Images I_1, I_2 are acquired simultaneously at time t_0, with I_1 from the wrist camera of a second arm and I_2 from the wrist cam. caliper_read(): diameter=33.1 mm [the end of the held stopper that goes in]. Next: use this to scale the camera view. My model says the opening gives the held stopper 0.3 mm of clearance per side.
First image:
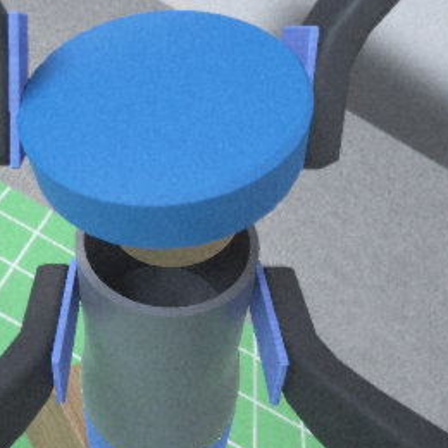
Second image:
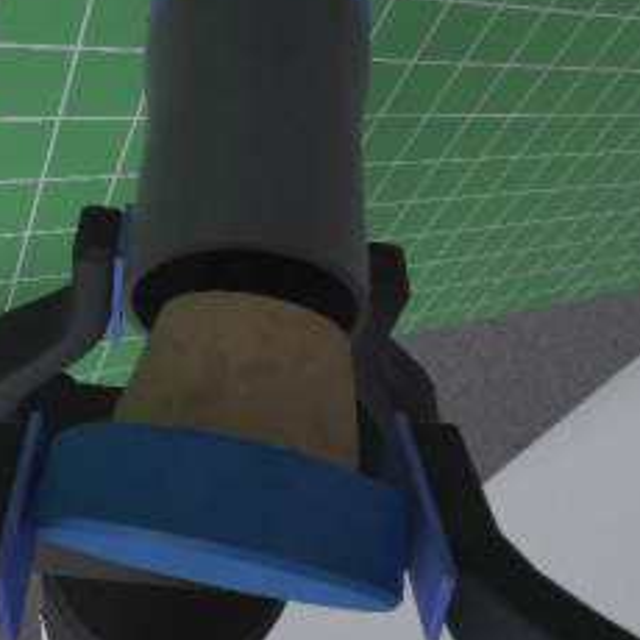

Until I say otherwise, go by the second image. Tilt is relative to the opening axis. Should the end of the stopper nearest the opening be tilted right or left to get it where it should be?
left
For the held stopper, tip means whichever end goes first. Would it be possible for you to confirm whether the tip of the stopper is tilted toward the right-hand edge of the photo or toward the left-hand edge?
It is tilted toward the right-hand edge.
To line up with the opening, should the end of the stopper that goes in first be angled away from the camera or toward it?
away
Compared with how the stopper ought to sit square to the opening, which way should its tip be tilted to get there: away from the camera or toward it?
Away from the camera
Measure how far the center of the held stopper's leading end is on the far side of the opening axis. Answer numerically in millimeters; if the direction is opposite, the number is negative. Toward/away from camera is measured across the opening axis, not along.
-3
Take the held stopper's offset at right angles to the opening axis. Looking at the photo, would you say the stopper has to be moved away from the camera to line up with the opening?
Yes
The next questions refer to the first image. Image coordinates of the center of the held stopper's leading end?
[173, 207]
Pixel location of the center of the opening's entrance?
[166, 235]
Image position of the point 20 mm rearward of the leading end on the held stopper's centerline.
[166, 137]
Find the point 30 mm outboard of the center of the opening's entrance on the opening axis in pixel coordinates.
[172, 112]
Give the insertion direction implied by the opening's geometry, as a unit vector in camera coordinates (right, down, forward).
[-0.01, 0.80, 0.60]
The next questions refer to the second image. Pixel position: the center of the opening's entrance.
[243, 311]
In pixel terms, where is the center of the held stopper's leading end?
[254, 332]
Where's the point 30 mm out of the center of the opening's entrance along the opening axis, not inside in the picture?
[232, 519]
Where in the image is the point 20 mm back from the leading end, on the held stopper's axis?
[228, 474]
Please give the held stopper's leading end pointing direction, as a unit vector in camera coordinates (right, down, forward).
[0.20, -0.86, 0.46]
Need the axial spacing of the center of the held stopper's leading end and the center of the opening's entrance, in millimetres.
5
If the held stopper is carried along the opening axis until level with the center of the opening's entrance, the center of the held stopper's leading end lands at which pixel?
[255, 302]
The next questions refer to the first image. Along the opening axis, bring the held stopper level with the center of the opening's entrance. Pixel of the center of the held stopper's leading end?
[172, 224]
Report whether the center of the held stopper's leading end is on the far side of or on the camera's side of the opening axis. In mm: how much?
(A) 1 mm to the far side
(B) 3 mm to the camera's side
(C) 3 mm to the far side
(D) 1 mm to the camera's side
C
